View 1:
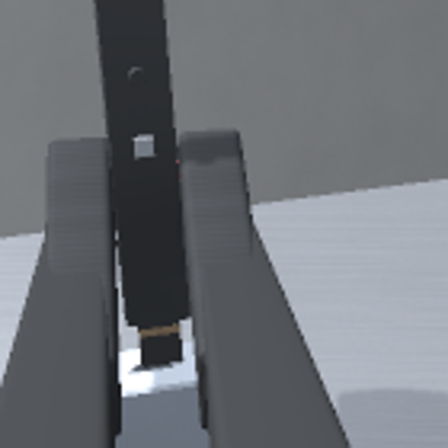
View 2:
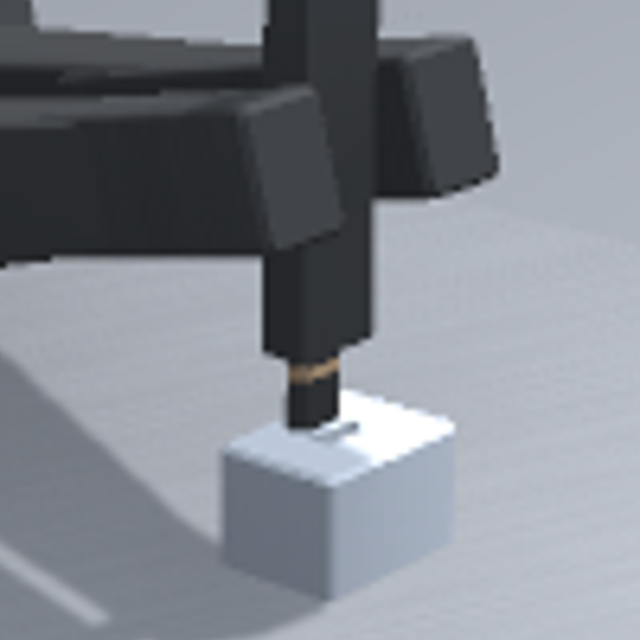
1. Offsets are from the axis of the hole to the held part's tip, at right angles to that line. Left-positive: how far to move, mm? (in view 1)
1.3 mm
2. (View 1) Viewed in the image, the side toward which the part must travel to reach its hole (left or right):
Left
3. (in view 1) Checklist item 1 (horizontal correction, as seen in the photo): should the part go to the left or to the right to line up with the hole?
Left
